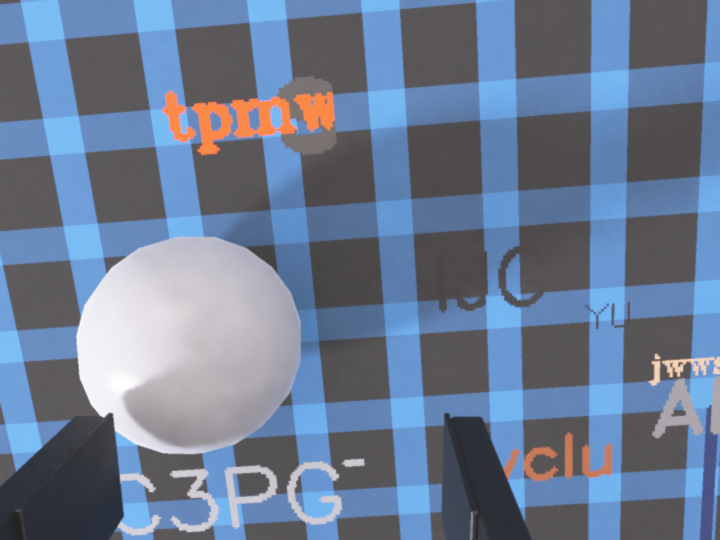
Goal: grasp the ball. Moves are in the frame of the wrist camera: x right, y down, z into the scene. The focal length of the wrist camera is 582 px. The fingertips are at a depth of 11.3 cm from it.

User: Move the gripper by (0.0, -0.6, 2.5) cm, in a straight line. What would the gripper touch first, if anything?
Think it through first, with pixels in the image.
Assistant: Path of the gripper's tip: (280, 465) to (296, 406)
Height above the table: 5.1 cm to 2.6 cm
After 0.4 cm, a finger hits the ball at (121, 404).
Answer: The ball

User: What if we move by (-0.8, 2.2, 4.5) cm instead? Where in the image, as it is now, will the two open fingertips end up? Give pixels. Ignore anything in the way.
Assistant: (156, 490) and (387, 491)
